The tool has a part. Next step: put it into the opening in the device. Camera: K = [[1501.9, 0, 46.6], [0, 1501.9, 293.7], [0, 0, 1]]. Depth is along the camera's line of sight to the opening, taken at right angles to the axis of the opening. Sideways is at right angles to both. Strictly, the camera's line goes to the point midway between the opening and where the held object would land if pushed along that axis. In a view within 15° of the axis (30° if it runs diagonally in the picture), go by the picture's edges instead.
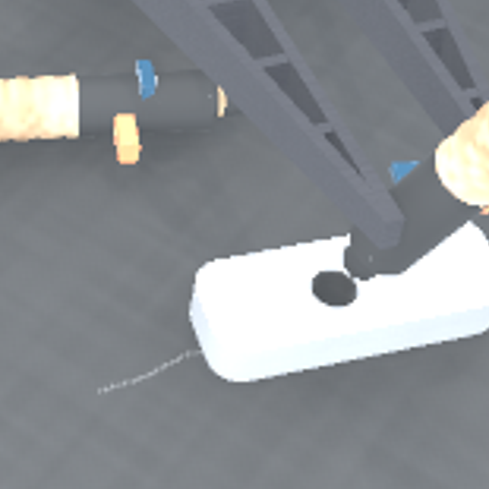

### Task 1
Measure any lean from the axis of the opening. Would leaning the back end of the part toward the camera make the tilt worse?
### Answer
Yes
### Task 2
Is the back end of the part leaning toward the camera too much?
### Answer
Yes
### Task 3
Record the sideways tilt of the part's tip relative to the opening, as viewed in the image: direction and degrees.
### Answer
Left, 20°
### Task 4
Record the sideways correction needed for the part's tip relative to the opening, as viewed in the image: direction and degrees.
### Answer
Right, 20°
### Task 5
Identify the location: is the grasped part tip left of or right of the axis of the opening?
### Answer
right
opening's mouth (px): x=334, y=288
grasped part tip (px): x=359, y=262
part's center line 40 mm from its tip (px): x=460, y=178
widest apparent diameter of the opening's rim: 45 px
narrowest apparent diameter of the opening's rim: 34 px
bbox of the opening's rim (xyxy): [312, 270, 356, 305]
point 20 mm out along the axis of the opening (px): x=351, y=232
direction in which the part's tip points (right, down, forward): [-0.33, 0.40, 0.85]
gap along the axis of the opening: 10 mm
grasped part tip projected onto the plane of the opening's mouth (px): x=350, y=290
